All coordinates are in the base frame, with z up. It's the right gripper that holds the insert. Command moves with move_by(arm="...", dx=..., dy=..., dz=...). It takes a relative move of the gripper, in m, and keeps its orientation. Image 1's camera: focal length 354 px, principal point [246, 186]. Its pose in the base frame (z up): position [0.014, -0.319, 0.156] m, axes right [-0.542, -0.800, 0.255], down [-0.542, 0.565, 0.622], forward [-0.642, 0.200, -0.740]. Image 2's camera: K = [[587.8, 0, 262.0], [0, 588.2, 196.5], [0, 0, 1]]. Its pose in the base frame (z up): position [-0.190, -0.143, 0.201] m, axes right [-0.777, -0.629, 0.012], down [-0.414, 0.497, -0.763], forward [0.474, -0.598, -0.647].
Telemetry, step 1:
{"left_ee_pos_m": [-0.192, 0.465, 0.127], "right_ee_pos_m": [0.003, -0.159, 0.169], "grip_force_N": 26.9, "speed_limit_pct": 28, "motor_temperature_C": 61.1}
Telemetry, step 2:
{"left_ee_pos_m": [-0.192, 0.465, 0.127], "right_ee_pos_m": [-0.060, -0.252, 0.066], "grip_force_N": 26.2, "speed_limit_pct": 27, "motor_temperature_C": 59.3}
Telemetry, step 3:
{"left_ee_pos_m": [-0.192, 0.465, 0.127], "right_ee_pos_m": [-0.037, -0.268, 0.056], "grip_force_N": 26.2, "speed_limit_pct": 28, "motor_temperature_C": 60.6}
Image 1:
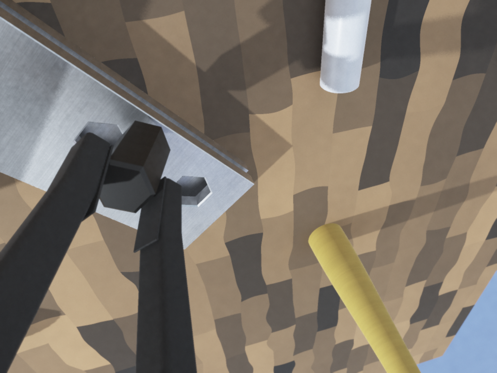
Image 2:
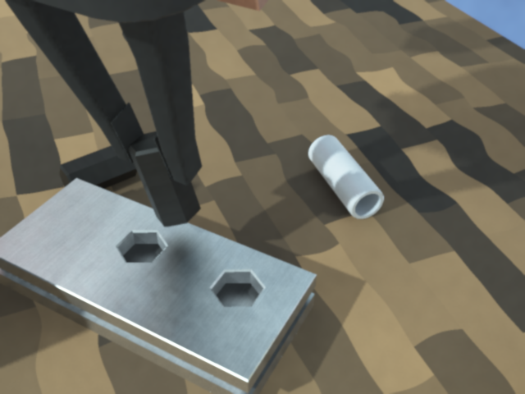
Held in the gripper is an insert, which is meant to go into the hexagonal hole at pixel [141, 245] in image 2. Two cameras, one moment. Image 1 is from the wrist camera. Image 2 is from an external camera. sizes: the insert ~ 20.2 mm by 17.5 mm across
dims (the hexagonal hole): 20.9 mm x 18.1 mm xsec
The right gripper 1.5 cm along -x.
move_by(arm="right", dx=-0.015, dy=0.000, dz=0.000)
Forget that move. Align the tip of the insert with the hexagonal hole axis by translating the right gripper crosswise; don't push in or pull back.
move_by(arm="right", dx=0.007, dy=0.017, dz=0.000)
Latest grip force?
26.2 N
